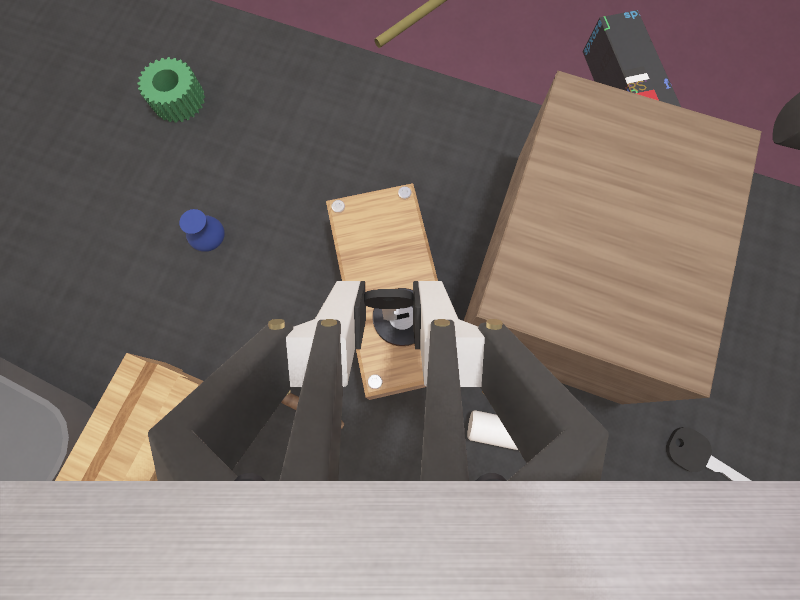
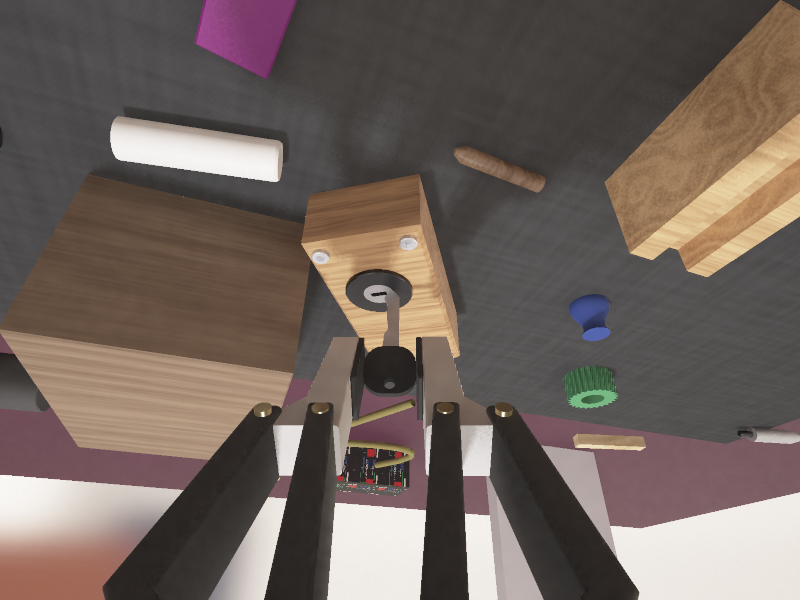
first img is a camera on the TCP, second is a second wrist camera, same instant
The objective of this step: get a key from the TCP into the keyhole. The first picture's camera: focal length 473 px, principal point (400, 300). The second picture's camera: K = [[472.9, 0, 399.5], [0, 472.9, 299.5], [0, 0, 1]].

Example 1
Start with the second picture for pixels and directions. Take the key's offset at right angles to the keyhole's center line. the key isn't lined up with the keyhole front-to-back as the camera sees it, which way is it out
forward, toward the camera
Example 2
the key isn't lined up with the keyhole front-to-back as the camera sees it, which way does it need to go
back, away from the camera
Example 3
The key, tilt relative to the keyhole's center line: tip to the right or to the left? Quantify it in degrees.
0.0 deg
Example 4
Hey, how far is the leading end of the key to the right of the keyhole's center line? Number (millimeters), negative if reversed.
5.1
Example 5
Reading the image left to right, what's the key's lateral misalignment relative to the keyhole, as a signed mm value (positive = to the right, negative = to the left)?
+5.1 mm
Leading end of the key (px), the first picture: (390, 318)
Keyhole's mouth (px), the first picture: (402, 316)
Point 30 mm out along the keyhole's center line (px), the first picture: (402, 299)
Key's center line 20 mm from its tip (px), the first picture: (389, 308)
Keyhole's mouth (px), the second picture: (379, 294)
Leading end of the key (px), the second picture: (391, 292)
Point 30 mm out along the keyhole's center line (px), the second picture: (376, 361)
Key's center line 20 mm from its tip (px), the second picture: (390, 336)
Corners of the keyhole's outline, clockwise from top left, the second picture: (370, 293), (386, 291), (387, 294), (372, 296)
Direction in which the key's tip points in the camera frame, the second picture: [0.01, -0.82, 0.57]
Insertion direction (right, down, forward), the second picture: [0.01, -0.82, 0.57]
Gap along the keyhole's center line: 0.1 mm
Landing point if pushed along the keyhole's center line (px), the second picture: (391, 292)
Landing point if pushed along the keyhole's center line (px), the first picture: (390, 318)
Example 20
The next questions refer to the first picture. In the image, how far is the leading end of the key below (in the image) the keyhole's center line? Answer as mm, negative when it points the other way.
1.0
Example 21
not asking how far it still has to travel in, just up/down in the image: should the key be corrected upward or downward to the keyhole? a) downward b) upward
b
